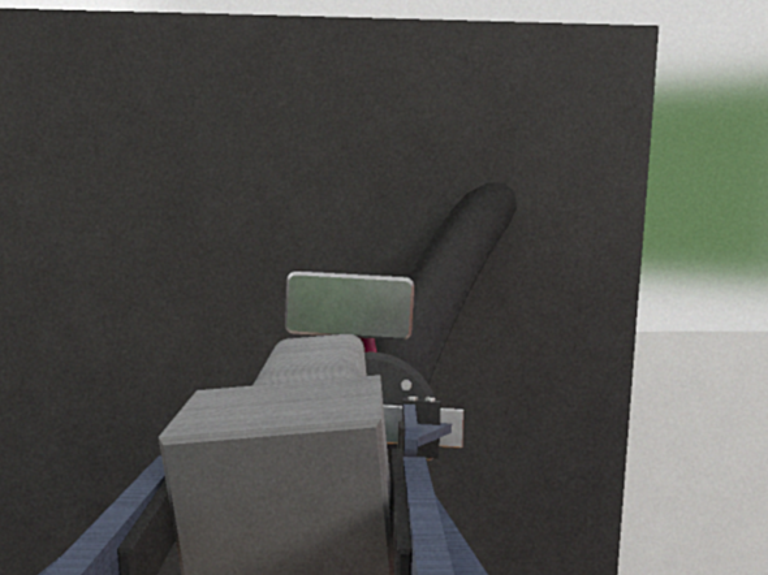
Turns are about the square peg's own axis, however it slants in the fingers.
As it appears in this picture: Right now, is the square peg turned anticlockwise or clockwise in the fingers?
anticlockwise

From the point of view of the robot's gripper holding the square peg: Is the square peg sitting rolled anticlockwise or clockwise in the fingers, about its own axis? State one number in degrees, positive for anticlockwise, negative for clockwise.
5
